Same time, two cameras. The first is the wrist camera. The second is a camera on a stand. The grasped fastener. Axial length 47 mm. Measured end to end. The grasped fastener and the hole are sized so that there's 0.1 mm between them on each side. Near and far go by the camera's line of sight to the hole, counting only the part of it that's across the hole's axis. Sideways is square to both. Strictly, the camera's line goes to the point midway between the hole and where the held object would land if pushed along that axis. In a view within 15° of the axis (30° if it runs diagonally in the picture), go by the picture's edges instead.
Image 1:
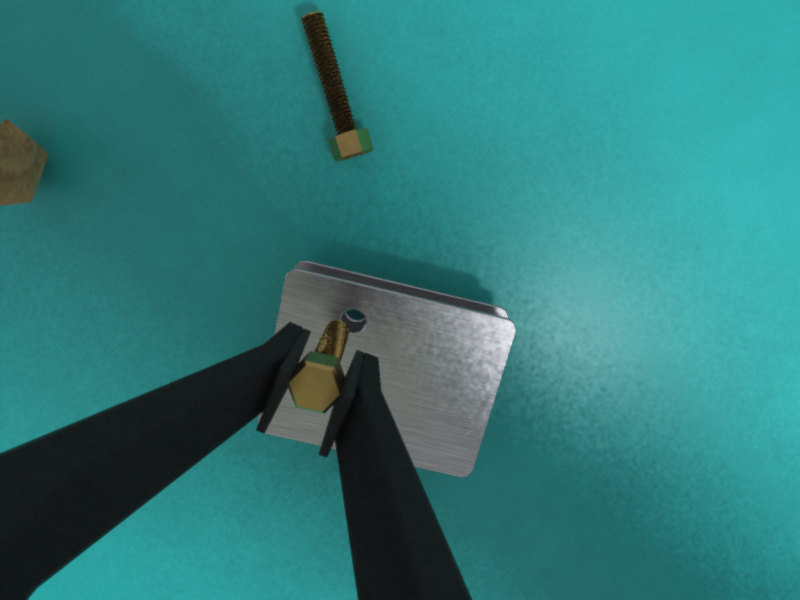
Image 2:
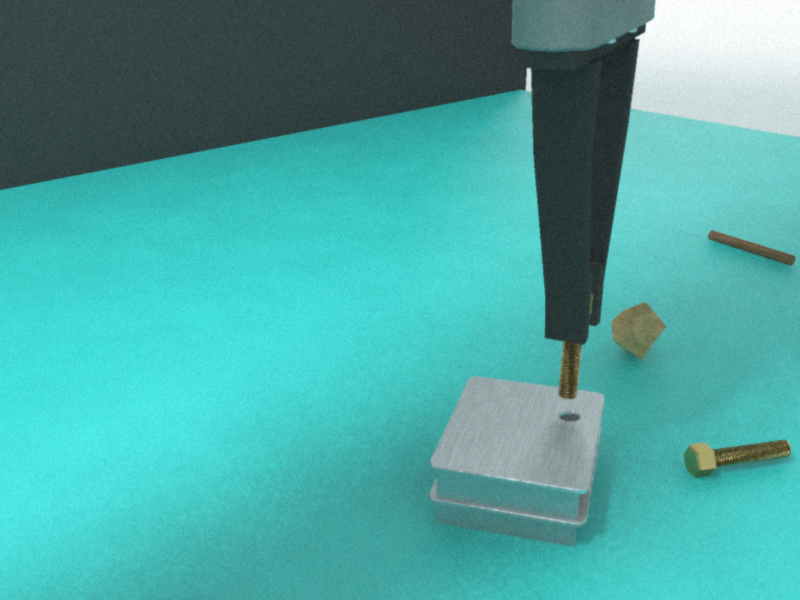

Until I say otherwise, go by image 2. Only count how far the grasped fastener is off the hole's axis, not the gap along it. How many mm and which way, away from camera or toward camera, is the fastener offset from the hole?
4 mm away from the camera.
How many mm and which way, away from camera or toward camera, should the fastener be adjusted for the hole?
4 mm toward the camera.
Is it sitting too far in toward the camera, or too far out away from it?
Too far out away from it
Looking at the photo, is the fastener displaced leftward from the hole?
Yes
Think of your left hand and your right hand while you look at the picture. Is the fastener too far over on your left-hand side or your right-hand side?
It's too far over on the left-hand side.
